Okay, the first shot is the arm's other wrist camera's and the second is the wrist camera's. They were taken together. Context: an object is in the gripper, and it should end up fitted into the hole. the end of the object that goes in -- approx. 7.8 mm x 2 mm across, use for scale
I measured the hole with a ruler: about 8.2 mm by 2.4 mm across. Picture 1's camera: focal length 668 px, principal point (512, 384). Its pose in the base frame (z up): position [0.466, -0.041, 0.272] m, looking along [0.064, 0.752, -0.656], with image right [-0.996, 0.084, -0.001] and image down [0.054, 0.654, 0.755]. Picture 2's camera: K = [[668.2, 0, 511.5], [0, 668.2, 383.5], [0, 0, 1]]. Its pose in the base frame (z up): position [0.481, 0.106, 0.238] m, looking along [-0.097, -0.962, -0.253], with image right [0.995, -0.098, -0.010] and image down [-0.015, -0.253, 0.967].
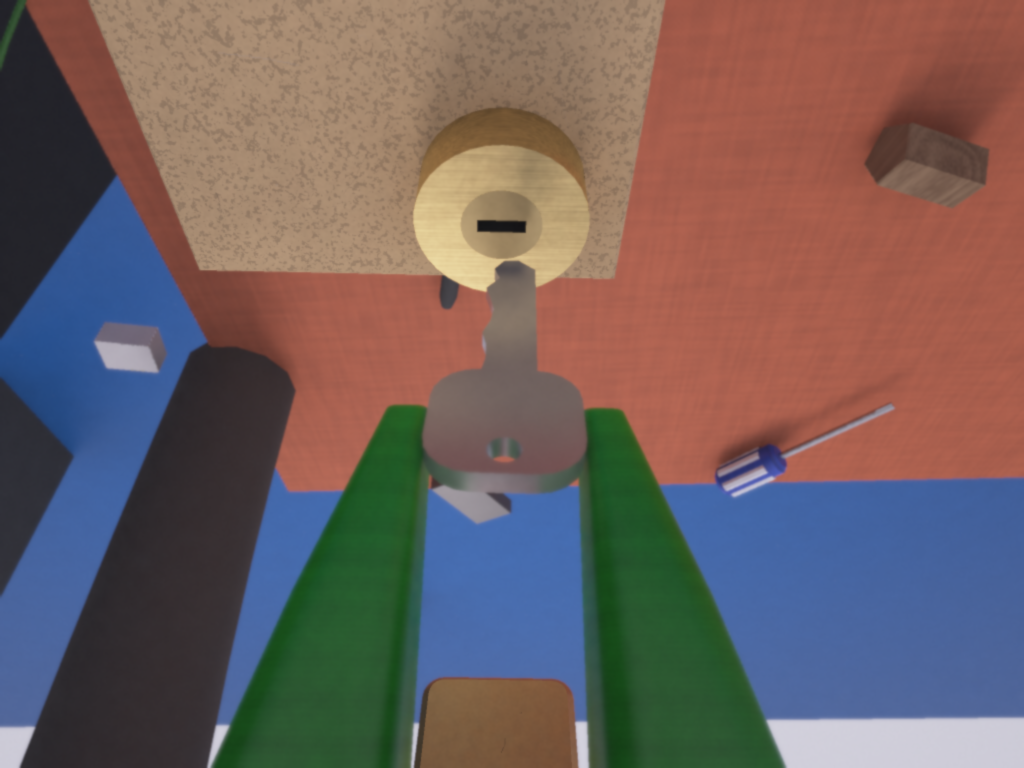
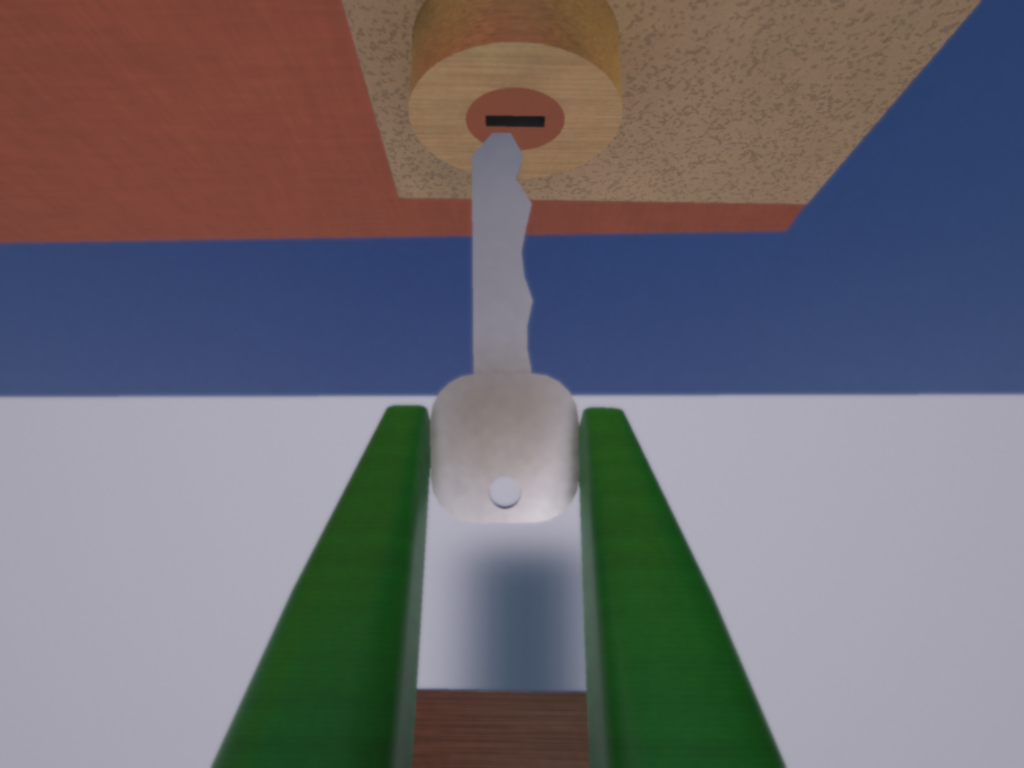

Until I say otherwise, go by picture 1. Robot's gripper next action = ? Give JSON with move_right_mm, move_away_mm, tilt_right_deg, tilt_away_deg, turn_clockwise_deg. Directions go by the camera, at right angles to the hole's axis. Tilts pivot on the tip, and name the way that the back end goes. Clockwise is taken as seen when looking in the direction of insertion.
{"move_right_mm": -1.8, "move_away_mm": -4.1, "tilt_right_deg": 1, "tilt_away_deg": 11, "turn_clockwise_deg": 0}
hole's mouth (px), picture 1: (501, 226)
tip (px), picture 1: (511, 265)
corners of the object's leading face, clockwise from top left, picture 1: (504, 260), (518, 260), (518, 271), (504, 270)
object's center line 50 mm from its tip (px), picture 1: (503, 483)
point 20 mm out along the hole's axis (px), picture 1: (500, 307)
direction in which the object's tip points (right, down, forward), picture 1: [0.02, -0.61, 0.79]
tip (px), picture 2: (501, 136)
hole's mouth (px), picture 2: (515, 121)
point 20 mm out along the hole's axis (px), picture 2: (513, 253)
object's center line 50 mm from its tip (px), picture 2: (505, 521)
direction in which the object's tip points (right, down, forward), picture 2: [-0.01, -1.00, 0.06]
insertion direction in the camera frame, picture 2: [0.01, -0.97, 0.25]
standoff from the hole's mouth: 5 mm
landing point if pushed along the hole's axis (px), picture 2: (502, 101)
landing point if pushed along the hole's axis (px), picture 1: (511, 246)

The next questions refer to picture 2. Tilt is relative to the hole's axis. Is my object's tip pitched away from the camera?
No.

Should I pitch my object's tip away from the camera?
Yes.
